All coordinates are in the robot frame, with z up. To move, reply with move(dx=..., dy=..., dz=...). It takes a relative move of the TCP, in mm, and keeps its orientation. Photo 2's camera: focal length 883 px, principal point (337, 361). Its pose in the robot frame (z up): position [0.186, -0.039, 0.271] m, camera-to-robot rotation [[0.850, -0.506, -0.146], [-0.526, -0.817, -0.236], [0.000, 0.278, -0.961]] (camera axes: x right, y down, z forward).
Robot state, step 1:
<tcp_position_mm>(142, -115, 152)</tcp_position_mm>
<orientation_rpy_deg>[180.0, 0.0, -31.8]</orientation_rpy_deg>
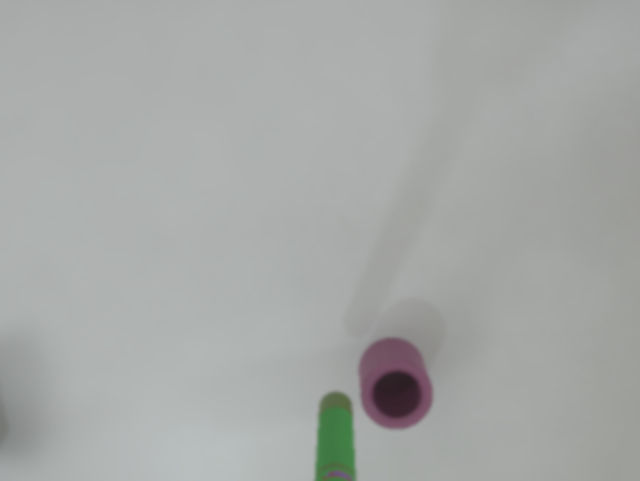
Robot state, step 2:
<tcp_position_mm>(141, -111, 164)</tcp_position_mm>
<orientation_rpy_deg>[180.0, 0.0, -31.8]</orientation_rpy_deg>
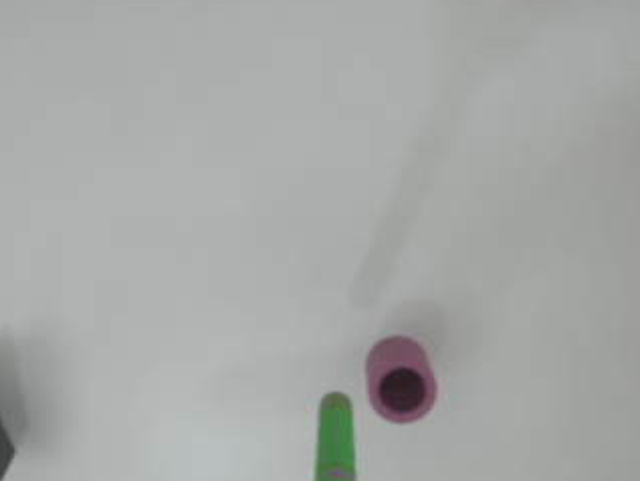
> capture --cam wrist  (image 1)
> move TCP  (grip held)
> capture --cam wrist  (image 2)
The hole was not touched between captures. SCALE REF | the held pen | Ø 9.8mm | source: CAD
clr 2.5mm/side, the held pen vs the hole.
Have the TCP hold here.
move(dx=0, dy=0, dz=0)
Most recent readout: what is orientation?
[180.0, 0.0, -31.8]
